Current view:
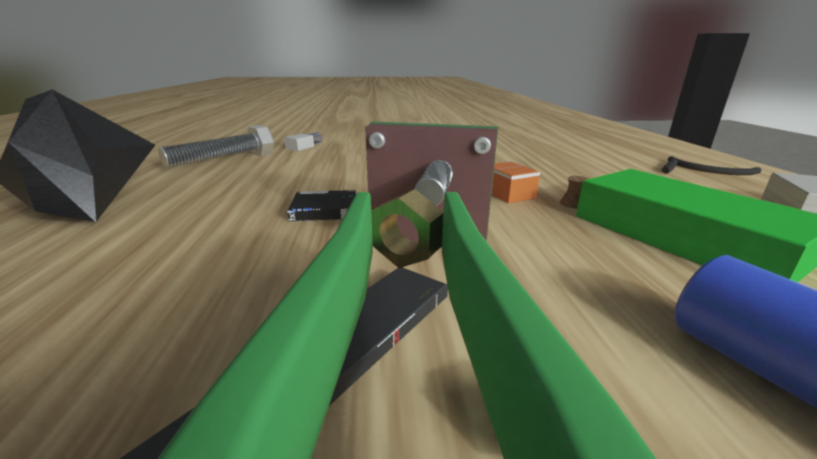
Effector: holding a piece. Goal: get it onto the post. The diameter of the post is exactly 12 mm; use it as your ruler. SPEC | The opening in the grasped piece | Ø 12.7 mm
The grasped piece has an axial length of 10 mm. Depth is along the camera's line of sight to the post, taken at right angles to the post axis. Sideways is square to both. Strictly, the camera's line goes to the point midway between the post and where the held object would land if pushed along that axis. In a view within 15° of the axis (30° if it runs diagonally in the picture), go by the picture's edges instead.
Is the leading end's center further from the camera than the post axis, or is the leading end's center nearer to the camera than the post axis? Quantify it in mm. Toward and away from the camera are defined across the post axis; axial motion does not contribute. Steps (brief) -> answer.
Leading end at (414, 223), post at (429, 193)
Gap along the axis ≈ 28.6 mm
Pushed straight on, it lands at (429, 192)
Its miss has a component of 0.5 px nearer to the camera
Scale that way ≈ 2.49 px/mm
Offset = 0.5 / 2.49 = 0.2 mm
So: nearer, 0.2 mm
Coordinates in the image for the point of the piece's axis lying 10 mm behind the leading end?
(399, 234)
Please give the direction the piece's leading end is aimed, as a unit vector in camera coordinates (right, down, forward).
[0.47, -0.35, 0.81]
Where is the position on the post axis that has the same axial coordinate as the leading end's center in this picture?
(414, 223)
